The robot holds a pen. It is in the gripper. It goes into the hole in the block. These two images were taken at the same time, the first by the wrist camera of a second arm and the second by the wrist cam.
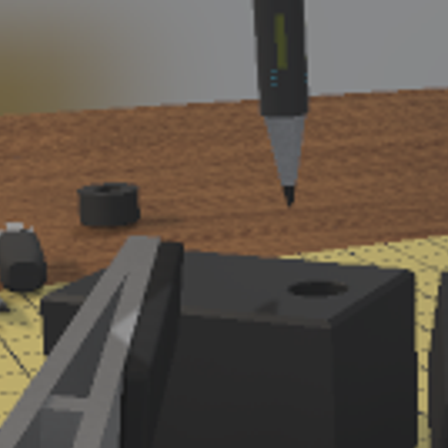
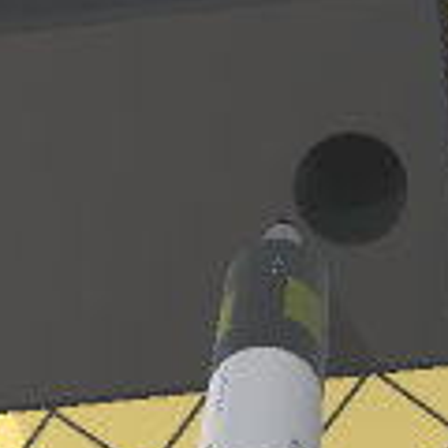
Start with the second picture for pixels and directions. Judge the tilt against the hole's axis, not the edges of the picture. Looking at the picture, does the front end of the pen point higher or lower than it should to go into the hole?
higher

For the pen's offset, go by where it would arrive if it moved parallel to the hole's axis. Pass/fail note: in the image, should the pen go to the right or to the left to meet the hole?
To the right

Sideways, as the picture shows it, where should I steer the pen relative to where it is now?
Further right

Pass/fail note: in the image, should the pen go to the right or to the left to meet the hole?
To the right

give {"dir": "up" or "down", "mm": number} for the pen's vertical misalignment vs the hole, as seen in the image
{"dir": "up", "mm": 0.8}

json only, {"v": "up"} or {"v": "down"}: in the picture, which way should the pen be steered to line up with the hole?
{"v": "down"}
